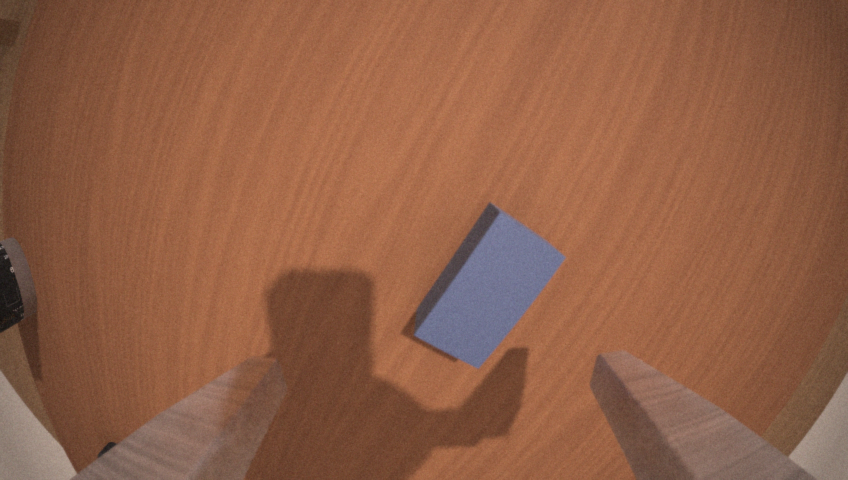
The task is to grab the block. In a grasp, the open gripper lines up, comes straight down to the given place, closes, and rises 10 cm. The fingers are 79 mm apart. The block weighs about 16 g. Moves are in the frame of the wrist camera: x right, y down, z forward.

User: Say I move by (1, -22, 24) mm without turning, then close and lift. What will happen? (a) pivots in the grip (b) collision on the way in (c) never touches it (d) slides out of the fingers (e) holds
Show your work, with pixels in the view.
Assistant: Open fingertips: (310, 281) and (565, 276)
Their height above the table: 11 mm
Way in: clear.
The fingers overlap it by 7 mm from their tips.
Width at the pads: 26 mm
Once gripped, the pads press on it about 10° from head-on.
Weight: about 16 g
Center of mass: (485, 286), 4 mm horizontally from the middle of where it's gripped
The pads can hold that.
Answer: e

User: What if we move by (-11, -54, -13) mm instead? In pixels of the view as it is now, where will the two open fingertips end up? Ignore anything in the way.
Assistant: (213, 153) and (582, 136)

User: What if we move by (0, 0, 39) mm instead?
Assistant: (326, 334) and (544, 331)

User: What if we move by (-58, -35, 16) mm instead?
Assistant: (156, 238) and (368, 231)

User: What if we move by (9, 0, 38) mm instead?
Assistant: (348, 336) and (567, 330)

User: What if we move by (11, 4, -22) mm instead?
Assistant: (294, 436) and (672, 411)

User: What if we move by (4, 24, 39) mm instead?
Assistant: (339, 393) and (548, 389)
